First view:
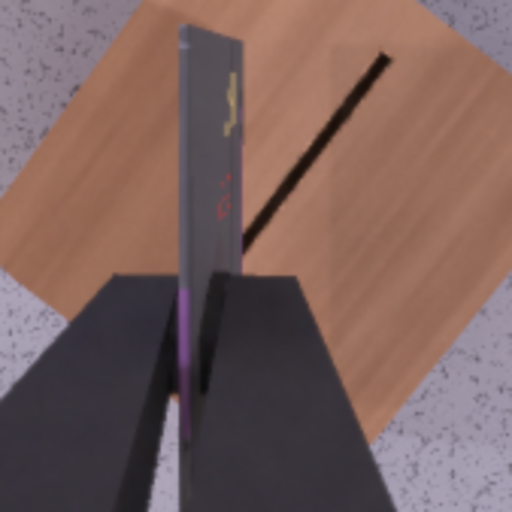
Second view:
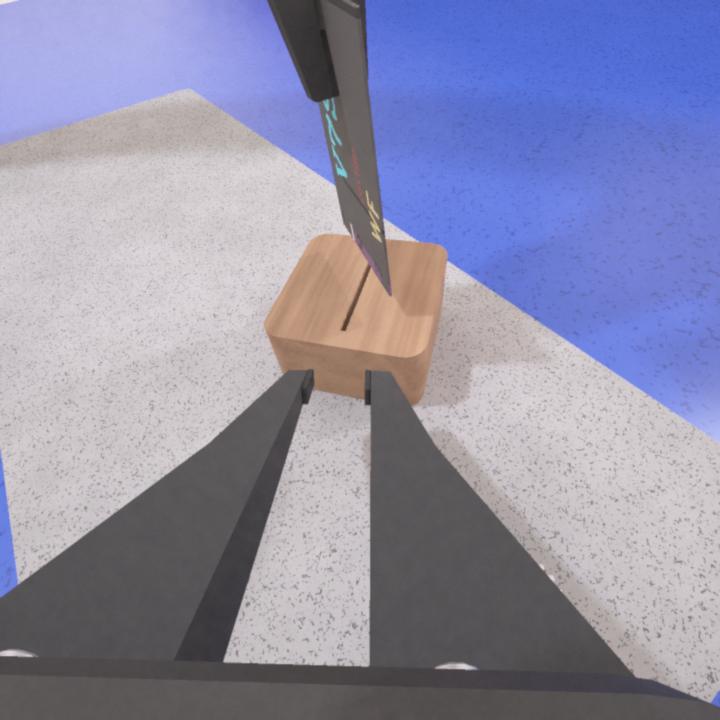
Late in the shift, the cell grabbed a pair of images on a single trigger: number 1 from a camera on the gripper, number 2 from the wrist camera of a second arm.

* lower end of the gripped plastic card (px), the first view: (239, 231)
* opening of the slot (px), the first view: (275, 202)
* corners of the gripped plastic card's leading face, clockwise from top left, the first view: (237, 50), (243, 50), (242, 405), (235, 405)
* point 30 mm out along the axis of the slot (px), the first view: (252, 228)
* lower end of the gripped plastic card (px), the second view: (365, 256)
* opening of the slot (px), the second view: (361, 284)
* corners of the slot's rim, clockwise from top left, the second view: (374, 246), (378, 247), (345, 329), (340, 329)
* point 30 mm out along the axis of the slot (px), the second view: (355, 224)
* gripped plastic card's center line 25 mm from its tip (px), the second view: (356, 203)
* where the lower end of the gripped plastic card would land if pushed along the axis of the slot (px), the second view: (367, 278)
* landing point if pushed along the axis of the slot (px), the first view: (249, 221)

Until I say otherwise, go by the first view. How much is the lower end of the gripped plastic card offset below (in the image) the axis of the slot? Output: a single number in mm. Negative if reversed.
+2.9

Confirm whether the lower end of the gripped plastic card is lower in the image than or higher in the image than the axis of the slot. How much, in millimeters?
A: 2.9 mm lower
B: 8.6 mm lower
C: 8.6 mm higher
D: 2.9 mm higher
A

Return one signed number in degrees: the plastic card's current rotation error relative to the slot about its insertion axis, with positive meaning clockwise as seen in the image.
-37

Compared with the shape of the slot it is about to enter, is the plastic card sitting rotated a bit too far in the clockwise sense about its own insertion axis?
No

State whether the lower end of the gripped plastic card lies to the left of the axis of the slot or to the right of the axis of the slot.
left

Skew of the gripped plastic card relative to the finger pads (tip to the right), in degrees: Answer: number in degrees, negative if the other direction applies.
0

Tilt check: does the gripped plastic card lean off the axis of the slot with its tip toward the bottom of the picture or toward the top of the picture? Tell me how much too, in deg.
1 degree down

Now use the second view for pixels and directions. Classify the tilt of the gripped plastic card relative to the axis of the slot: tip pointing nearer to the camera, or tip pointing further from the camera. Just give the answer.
further
